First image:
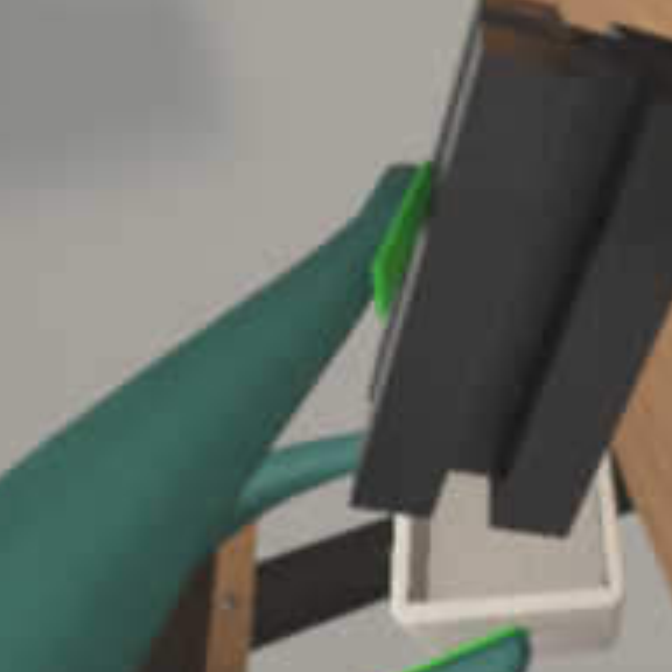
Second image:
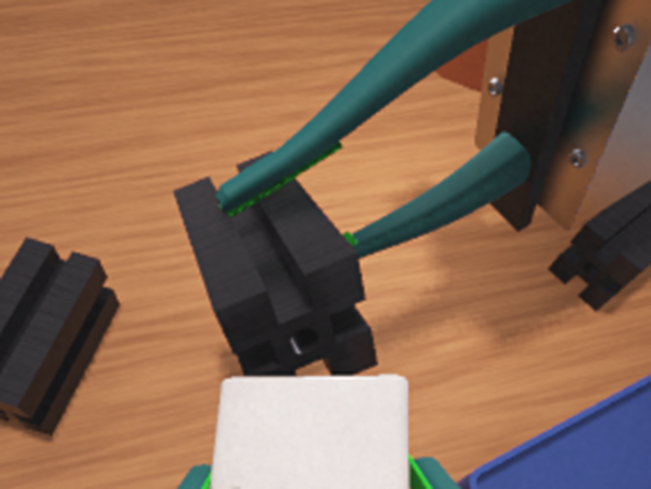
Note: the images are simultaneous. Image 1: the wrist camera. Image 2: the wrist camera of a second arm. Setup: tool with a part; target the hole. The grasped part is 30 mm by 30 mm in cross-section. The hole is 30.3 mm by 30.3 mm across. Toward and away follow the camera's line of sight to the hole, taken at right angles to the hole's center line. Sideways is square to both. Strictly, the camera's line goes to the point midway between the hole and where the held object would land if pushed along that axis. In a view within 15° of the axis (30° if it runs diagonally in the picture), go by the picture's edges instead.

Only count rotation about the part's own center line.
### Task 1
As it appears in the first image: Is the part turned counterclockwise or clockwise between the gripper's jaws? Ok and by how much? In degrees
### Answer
5 degrees counterclockwise

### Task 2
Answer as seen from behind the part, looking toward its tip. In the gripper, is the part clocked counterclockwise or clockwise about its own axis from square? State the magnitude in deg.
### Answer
5 degrees counterclockwise

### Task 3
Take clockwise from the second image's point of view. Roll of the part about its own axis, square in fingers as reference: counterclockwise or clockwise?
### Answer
clockwise

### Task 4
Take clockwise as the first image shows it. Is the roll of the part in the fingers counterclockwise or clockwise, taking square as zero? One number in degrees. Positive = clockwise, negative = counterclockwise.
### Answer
-5
